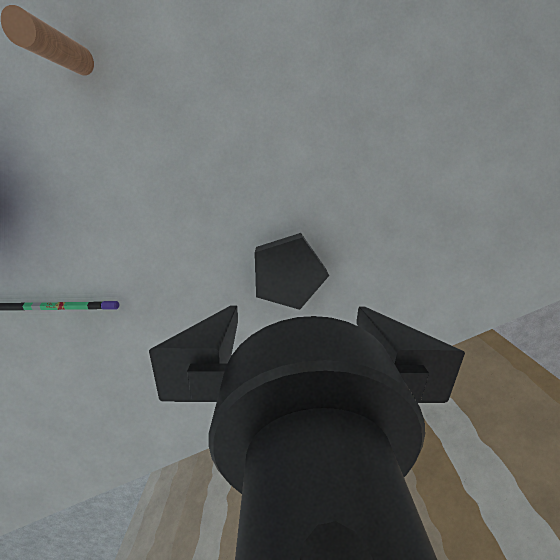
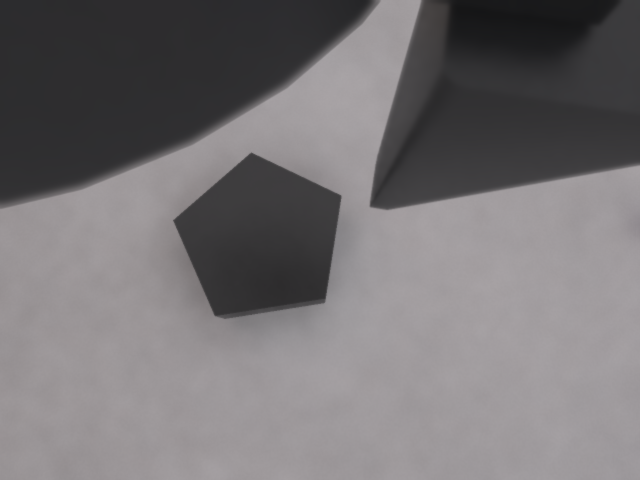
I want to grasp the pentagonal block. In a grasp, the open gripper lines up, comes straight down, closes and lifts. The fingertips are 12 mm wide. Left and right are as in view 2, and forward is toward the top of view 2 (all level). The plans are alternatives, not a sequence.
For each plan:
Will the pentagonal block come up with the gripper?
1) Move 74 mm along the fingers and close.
Yes.
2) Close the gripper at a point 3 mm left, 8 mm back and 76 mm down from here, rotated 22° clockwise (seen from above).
Yes.
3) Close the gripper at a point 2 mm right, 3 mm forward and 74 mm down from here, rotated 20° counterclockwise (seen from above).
Yes.
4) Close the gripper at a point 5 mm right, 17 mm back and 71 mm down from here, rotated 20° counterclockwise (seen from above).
Yes.
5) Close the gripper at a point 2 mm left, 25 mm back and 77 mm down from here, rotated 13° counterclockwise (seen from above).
Yes.
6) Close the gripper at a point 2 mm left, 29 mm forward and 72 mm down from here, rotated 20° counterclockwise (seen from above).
No.
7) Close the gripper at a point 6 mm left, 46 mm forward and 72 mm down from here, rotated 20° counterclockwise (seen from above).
No.
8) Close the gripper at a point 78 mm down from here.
Yes.
